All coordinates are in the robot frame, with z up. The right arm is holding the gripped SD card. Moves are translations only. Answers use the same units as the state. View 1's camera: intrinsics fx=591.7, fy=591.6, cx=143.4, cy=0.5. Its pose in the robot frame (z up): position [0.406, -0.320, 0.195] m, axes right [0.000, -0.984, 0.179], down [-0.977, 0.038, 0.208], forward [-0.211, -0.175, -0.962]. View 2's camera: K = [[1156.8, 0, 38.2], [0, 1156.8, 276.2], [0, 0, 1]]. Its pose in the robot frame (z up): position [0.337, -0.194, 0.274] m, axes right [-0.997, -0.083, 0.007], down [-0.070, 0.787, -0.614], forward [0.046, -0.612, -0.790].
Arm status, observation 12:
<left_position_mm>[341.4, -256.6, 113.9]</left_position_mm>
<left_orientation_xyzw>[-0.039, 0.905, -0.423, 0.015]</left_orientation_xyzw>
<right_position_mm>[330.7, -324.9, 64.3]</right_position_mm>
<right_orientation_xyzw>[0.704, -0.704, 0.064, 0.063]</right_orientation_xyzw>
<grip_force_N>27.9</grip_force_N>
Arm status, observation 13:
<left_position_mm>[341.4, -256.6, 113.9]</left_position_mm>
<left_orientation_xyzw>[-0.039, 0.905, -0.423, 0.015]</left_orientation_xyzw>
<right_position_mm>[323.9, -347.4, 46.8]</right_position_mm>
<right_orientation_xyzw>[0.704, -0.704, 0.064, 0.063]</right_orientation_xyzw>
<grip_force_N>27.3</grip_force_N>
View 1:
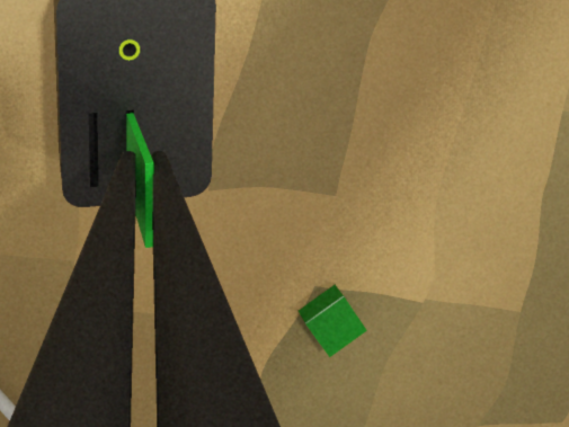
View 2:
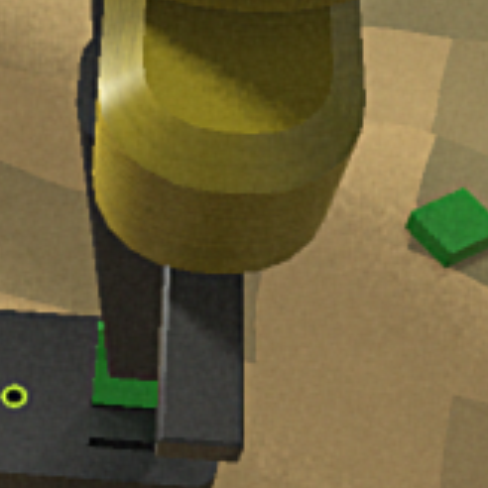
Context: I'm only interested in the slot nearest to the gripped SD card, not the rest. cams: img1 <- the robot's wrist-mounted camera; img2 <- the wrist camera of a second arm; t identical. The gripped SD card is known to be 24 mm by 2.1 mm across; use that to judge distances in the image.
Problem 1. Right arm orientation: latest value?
[0.704, -0.704, 0.064, 0.063]
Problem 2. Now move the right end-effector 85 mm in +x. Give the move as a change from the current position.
[85.0, 0.0, 0.0]
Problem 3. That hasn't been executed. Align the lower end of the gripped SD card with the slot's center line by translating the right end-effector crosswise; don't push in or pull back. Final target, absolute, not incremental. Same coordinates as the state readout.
[323.9, -347.7, 46.8]
